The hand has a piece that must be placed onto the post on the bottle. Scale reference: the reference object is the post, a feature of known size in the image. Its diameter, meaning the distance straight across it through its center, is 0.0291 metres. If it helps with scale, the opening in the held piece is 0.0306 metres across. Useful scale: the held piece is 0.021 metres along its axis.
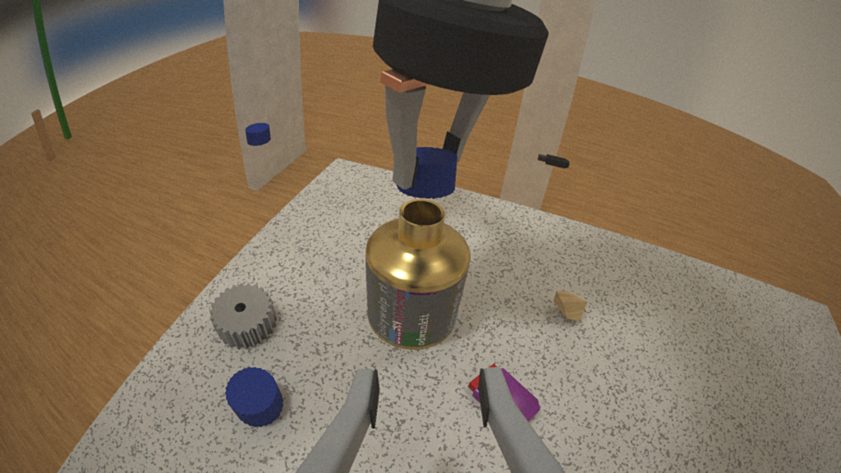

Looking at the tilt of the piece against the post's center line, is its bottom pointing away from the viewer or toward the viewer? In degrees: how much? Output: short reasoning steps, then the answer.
If it were straight, the piece would be seen about 57° from end-on
It's seen about 68° from end-on
Its upper end leans 68 - 57 = 11° away from the viewer, so its bottom points toward the viewer
So: 11 degrees toward

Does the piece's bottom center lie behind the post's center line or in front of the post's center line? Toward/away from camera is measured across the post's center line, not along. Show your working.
Bottom at (425, 186), post at (422, 211)
Gap along the axis ≈ 15.0 mm
Pushed straight on, it lands at (423, 206)
Its miss has a component of 5.3 px away from the viewer
Scale that way ≈ 0.92 px/mm
Offset = 5.3 / 0.92 = 5.8 mm
So: Behind

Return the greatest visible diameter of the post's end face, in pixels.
44

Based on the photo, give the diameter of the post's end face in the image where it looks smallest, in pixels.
26

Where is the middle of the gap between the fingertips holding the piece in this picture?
(428, 169)

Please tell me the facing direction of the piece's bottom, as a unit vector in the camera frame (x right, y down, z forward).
[-0.04, 0.87, 0.50]

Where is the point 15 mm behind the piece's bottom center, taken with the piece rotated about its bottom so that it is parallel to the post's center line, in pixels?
(428, 166)
